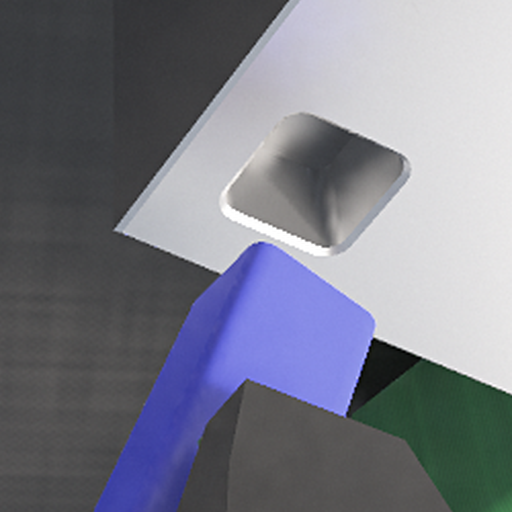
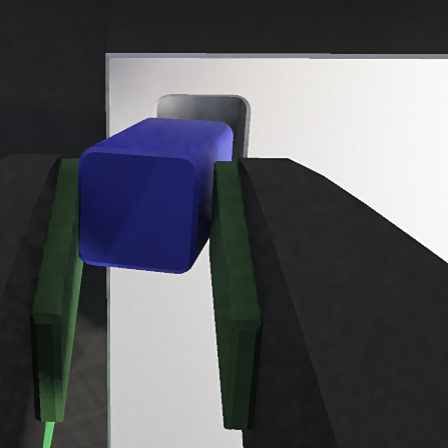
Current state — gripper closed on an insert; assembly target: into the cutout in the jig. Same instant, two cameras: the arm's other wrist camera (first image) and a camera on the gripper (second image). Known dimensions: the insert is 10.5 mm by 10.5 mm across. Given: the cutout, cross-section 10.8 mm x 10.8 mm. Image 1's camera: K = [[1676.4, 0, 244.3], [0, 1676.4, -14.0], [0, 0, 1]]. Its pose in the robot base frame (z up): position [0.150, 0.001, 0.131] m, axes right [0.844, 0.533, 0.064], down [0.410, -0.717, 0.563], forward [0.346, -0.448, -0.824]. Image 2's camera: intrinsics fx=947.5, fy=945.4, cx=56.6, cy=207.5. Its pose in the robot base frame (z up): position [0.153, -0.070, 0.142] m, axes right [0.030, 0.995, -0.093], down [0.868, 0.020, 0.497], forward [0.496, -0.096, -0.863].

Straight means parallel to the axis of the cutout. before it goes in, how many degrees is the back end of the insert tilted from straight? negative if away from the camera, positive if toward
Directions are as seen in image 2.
+19°
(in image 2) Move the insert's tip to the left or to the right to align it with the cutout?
Right
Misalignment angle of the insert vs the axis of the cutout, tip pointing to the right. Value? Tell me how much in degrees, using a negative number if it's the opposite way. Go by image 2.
+9
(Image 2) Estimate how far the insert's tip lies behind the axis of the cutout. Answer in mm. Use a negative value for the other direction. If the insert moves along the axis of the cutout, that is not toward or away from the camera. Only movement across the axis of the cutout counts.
-2.7
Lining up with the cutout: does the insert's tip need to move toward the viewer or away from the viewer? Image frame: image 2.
Away
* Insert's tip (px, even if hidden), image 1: [283, 312]
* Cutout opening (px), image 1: [315, 186]
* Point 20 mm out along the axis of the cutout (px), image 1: [345, 387]
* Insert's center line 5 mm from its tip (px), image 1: [262, 363]
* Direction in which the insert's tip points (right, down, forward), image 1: [0.30, -0.53, 0.79]
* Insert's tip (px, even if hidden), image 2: [183, 166]
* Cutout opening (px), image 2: [200, 138]
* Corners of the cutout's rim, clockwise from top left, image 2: [157, 97], [247, 98], [241, 178], [155, 176]
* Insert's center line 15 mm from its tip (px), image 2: [158, 189]
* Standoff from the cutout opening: 12.3 mm
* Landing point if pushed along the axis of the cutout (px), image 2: [181, 120]
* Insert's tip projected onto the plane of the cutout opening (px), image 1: [270, 195]
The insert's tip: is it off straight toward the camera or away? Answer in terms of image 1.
Away, by 3°.
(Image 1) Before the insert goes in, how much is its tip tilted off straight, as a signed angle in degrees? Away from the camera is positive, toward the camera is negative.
+3°
